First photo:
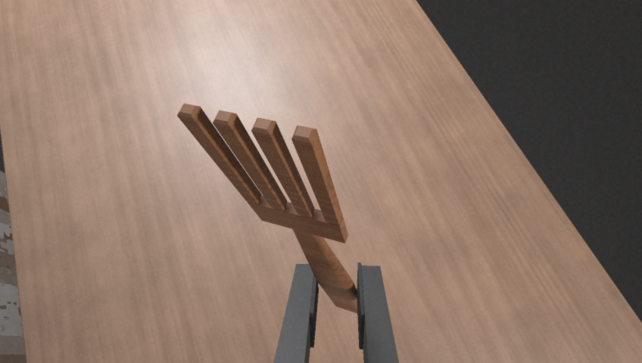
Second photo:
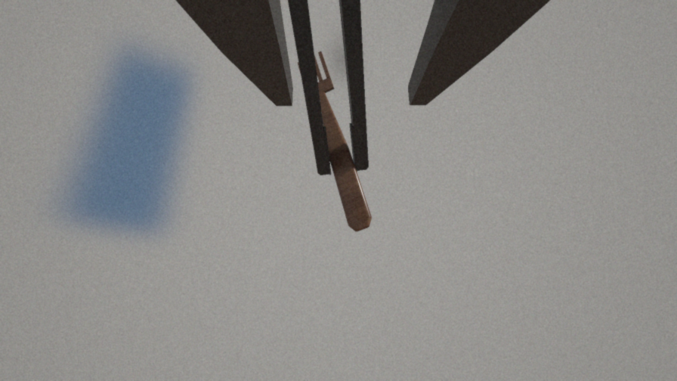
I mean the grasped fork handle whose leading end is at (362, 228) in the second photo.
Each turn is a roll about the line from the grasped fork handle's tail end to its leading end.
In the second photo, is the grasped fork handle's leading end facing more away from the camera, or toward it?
Toward

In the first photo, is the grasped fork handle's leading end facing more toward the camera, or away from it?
Away

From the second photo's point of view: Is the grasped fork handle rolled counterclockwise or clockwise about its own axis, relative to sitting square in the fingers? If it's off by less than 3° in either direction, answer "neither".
Counterclockwise
